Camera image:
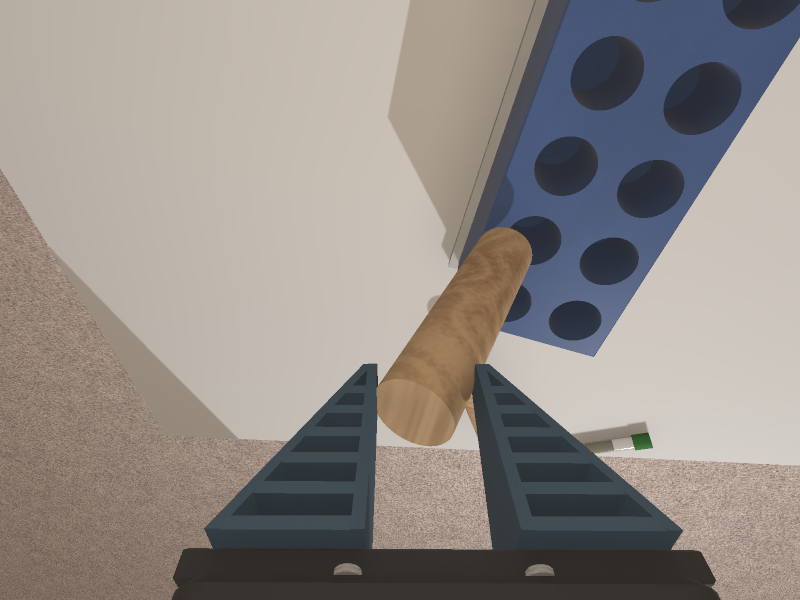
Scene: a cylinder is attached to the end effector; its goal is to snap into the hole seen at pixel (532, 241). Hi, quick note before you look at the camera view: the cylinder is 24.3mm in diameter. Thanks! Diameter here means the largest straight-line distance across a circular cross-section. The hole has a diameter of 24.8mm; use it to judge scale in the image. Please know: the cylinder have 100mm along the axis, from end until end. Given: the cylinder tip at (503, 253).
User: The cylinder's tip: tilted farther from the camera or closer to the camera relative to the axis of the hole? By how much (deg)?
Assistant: 4° farther
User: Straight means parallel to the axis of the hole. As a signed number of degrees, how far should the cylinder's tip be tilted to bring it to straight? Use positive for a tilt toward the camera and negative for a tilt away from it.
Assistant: +4°
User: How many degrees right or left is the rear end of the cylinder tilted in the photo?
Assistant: 15° left.
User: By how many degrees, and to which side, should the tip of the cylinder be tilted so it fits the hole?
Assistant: 15° to the left
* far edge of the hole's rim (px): (534, 264)
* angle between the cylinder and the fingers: 25°
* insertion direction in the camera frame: [0.17, -0.56, 0.81]
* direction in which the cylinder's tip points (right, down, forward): [0.42, -0.51, 0.75]
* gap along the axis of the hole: 12.1 mm
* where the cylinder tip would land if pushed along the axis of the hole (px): (503, 240)
